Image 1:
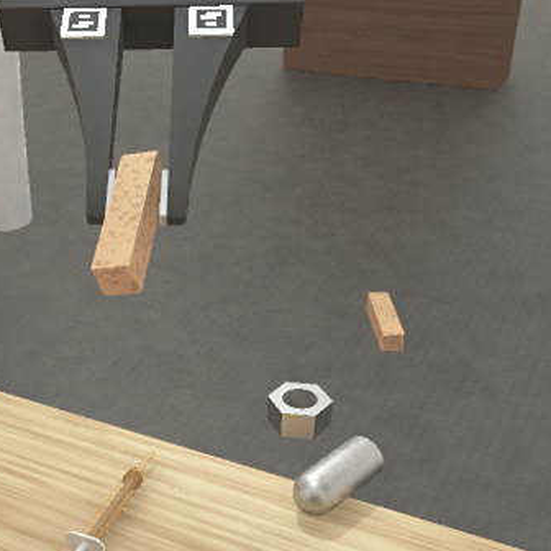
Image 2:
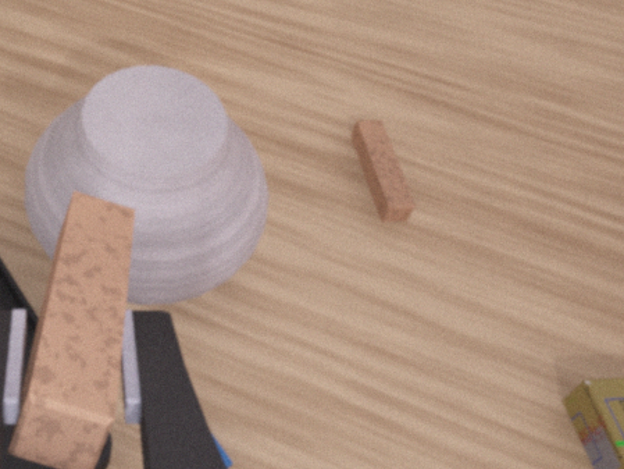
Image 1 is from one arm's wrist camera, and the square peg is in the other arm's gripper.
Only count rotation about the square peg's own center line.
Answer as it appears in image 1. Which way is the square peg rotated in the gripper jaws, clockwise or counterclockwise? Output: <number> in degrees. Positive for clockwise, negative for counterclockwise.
-16
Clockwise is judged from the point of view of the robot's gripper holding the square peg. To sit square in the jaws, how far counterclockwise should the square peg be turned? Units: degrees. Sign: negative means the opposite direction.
16
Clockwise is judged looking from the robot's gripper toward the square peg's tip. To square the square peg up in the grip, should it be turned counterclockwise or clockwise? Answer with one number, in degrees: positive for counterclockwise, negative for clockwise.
16
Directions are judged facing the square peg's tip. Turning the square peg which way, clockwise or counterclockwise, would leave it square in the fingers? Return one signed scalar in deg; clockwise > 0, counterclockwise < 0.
16
